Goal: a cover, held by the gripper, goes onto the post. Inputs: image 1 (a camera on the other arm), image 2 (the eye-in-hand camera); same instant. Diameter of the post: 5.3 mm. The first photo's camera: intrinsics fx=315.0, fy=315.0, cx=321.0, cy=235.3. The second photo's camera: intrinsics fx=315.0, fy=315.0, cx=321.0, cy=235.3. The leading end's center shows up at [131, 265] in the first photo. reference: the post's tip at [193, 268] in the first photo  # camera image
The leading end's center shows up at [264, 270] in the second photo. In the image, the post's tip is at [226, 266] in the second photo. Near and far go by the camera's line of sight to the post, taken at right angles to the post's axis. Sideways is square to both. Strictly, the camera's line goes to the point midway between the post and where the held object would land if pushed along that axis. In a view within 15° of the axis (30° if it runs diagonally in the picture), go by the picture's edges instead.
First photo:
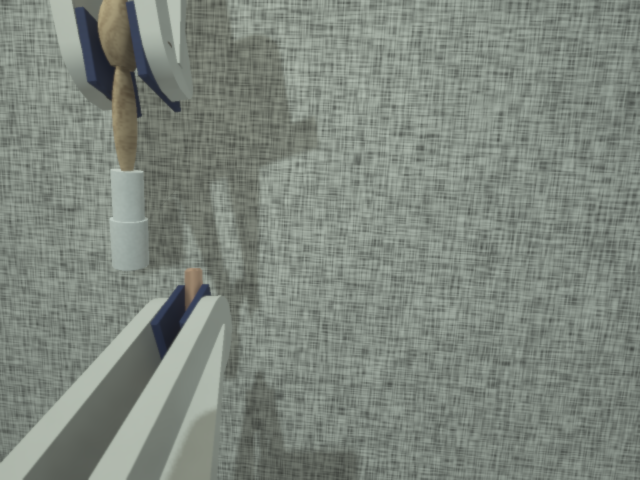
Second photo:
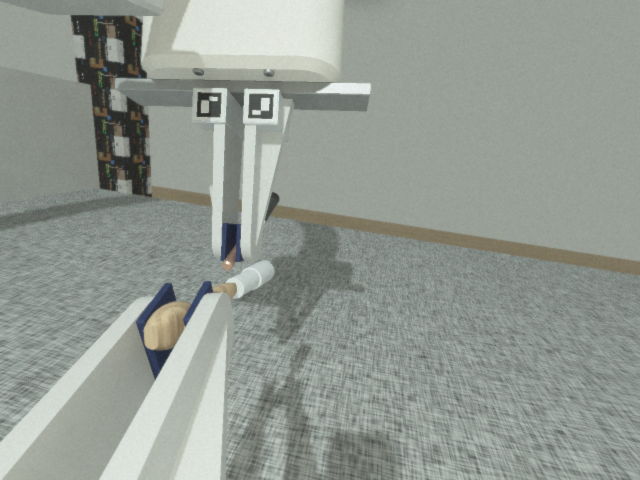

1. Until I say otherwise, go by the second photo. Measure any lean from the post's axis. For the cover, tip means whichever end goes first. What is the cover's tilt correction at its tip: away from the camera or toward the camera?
The tip needs 11° toward the camera.

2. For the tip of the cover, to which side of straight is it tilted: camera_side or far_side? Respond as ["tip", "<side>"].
["tip", "far_side"]
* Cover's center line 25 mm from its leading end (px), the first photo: [127, 185]
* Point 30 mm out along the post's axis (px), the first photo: [191, 174]
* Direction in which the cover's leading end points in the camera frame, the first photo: [-0.12, 0.96, 0.26]
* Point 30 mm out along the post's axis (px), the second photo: [199, 306]
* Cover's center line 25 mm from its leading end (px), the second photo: [239, 285]
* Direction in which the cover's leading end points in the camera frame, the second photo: [0.23, -0.13, 0.97]
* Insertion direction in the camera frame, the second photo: [0.08, -0.43, 0.90]
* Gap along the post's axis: 1.7 mm
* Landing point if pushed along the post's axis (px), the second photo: [265, 268]
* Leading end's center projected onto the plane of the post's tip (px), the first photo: [131, 270]

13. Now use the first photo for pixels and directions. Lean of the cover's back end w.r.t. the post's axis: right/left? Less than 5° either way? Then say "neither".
neither

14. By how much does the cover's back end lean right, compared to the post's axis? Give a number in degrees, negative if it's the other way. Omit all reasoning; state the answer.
0
